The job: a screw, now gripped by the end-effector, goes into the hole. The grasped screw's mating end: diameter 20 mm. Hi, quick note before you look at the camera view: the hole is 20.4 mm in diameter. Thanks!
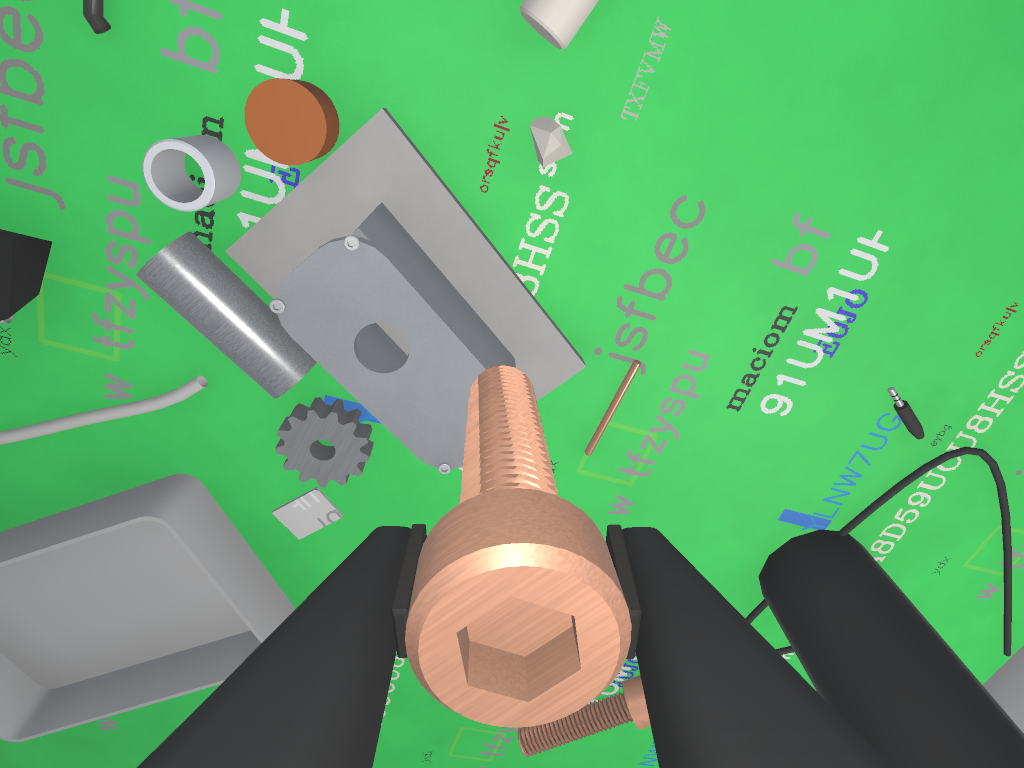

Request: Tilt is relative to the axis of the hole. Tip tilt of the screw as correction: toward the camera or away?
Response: As correction, the tip should be tilted 8° toward the camera.
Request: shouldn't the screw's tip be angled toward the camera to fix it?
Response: yes
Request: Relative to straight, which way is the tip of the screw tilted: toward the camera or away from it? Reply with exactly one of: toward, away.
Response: away
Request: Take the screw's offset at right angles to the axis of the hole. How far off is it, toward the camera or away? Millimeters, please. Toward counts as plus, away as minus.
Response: +11 mm
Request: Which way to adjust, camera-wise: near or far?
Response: Far.
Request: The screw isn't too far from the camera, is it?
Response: No, it isn't.
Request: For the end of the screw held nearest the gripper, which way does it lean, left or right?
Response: left
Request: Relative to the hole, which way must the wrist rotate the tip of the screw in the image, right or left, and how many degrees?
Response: Left, 2 degrees
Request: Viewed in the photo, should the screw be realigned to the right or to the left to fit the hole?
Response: Left
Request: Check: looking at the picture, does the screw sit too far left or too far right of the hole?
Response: Too far right
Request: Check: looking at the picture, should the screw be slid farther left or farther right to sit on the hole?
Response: Farther left
